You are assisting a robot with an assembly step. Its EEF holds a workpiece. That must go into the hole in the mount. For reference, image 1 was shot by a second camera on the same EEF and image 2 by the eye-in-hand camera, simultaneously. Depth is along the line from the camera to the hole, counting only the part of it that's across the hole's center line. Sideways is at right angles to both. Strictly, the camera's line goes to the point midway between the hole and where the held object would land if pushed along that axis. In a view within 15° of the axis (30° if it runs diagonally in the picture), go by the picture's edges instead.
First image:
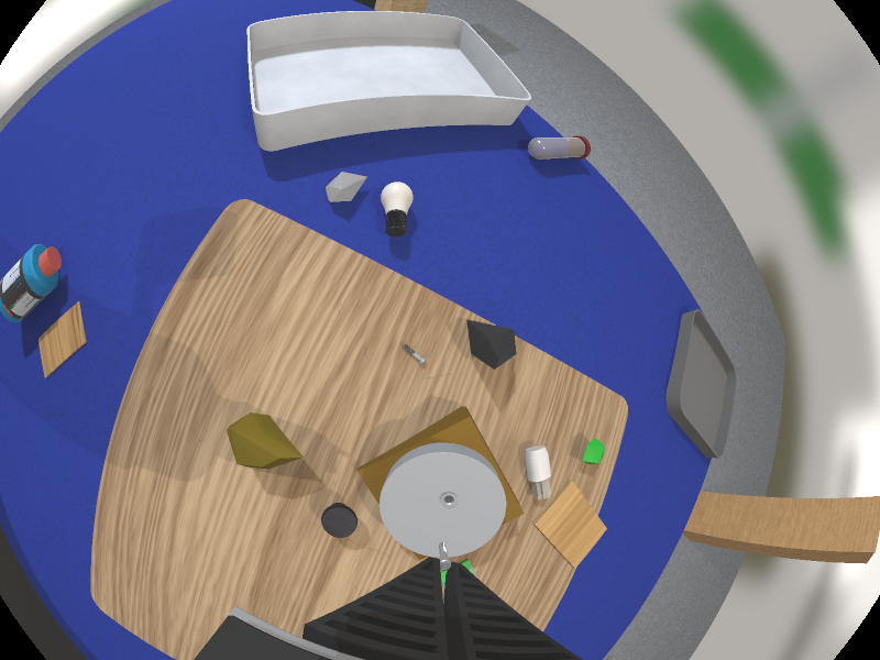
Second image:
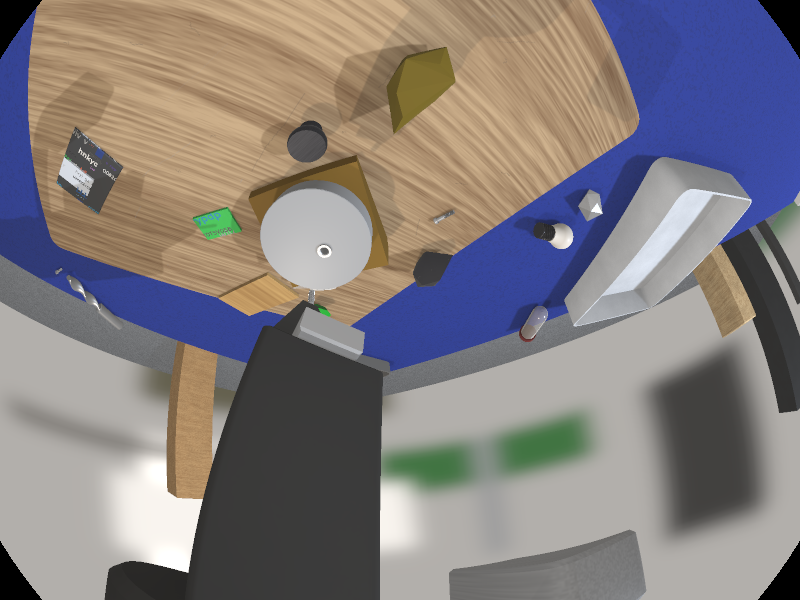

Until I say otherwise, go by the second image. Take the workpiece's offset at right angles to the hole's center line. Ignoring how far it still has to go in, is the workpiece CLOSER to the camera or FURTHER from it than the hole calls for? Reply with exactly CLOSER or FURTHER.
CLOSER
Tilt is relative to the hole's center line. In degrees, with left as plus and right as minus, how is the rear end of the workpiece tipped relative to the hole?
-8°
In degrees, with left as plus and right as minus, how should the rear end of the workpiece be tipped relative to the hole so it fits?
+8°
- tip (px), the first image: (442, 544)
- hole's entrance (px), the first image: (448, 500)
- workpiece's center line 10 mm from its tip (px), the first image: (443, 556)
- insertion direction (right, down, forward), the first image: [0.01, 0.04, 1.00]
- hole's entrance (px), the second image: (324, 251)
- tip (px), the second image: (311, 291)
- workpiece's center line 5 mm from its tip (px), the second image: (311, 299)
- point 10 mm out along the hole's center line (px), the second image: (321, 260)
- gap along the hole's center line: 42 mm
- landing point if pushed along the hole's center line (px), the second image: (326, 246)
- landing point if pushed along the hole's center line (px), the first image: (442, 498)
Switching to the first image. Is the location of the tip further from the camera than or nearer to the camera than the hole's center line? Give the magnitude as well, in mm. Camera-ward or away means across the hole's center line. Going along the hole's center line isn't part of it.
1 mm nearer
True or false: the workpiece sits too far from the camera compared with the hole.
False
